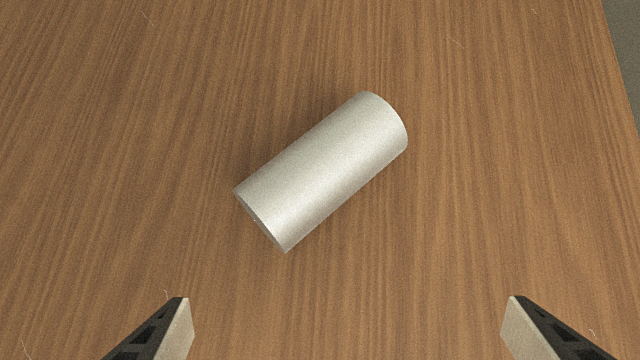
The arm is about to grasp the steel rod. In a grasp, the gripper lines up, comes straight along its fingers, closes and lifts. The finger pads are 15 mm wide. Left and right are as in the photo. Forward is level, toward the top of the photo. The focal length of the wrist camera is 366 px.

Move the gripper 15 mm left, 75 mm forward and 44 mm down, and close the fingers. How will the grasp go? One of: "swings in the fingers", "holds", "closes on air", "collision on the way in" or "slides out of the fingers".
slides out of the fingers

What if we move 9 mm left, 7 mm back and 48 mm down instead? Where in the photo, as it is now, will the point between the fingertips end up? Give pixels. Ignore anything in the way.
(317, 337)
